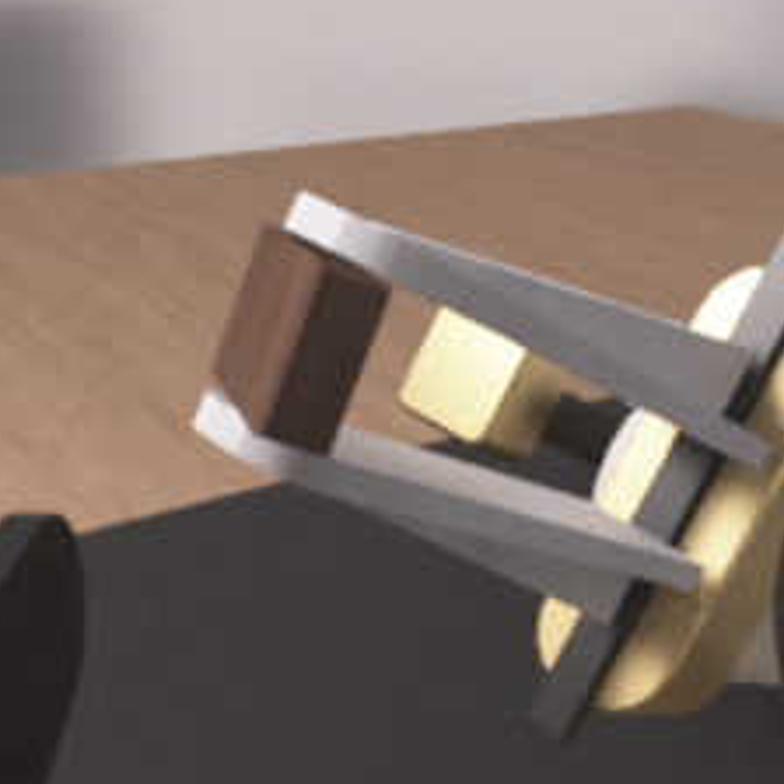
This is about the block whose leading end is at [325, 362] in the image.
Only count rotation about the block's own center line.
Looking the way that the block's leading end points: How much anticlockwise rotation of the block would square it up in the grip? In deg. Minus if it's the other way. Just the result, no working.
+6

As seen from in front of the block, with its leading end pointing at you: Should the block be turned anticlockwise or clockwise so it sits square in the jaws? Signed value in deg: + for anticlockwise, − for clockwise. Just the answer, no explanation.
-6

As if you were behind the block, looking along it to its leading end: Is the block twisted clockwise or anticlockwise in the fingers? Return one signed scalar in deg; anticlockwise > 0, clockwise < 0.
-6

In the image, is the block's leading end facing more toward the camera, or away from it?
toward

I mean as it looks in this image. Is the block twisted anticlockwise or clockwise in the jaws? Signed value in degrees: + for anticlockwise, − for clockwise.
+6
